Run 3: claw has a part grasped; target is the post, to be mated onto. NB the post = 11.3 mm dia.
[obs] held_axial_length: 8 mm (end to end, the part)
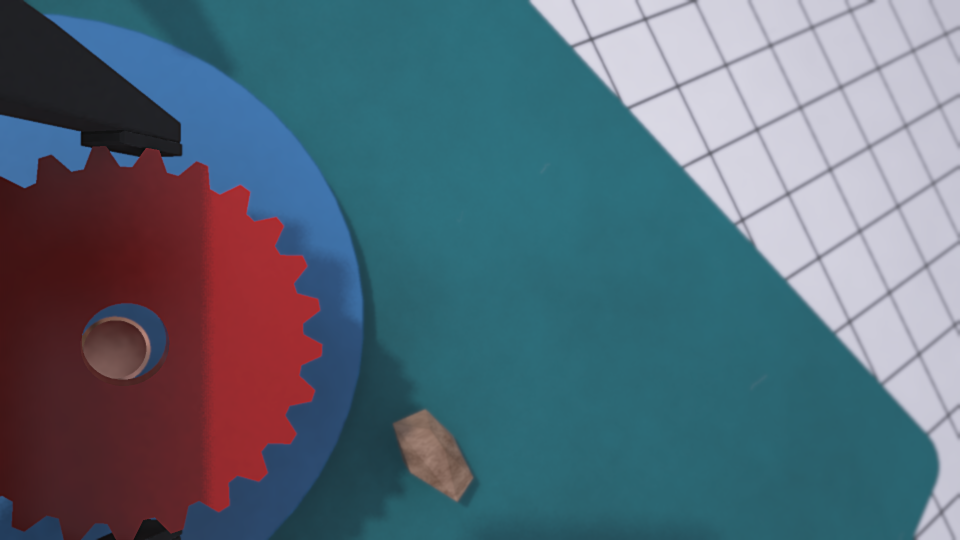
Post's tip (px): [115, 349]
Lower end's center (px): [124, 340]
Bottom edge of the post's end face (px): [112, 378]
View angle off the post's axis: 8°
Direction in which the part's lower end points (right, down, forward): [-0.39, 0.00, 0.92]
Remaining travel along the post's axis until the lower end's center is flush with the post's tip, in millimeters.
Can't tell exactly when looking along the axis: probably 0 to 17 mm. A look from the side would help.
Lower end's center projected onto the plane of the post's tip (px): [118, 348]
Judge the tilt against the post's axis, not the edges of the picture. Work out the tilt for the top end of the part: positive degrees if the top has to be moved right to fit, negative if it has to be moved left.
+3°
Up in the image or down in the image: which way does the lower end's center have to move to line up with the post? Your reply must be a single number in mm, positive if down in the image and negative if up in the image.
0
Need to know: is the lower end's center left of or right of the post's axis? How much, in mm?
0 mm
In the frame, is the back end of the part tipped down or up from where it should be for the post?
down
